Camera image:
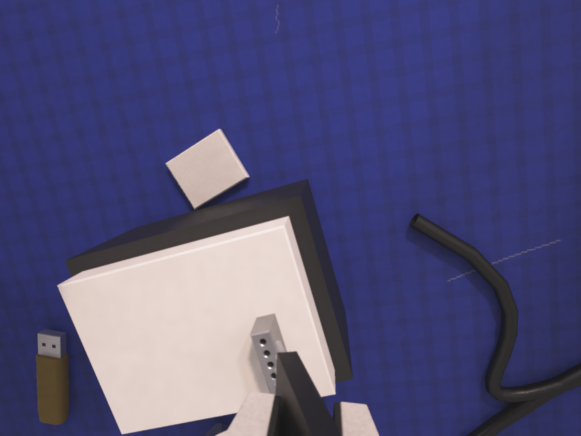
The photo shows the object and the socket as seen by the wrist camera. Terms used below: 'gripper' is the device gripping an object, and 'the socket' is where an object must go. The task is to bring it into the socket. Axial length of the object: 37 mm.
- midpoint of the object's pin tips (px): (276, 376)
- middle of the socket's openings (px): (272, 370)
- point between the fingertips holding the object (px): (305, 419)
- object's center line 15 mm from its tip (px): (291, 414)
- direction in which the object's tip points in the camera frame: [-0.24, -0.12, 0.96]

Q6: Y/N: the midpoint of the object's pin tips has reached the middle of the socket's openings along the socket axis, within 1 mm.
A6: no
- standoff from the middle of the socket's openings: 7 mm
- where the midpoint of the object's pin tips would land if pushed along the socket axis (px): (280, 359)

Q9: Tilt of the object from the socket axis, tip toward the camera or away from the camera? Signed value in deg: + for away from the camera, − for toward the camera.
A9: 9

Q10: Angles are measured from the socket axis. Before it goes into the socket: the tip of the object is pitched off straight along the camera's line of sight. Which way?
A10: Away from the lens

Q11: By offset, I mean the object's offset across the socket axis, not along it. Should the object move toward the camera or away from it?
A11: away

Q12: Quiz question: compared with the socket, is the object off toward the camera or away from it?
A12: Toward it

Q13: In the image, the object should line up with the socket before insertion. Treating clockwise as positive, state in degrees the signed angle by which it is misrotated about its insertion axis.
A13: +19°

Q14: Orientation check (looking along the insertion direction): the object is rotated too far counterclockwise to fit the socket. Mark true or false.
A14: False

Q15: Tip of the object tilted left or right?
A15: Left

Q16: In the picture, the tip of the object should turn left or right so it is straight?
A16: right
